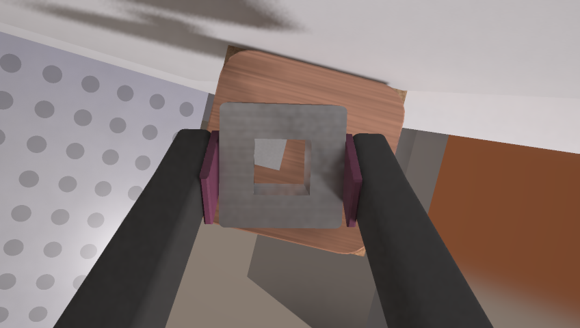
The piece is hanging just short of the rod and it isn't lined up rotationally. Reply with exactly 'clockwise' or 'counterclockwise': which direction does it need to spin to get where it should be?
clockwise
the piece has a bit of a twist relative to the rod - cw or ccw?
ccw
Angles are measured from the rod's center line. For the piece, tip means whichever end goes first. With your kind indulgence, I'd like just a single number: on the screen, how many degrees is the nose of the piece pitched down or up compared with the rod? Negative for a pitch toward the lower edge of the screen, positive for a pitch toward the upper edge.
+6°
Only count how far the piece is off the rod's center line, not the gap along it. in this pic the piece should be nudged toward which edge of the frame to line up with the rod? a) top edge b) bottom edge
a
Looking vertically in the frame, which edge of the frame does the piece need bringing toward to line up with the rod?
The top edge
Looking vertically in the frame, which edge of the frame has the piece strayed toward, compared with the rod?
The bottom edge
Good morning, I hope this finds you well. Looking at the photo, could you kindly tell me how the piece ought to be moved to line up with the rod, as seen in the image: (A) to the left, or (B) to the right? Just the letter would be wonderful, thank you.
A
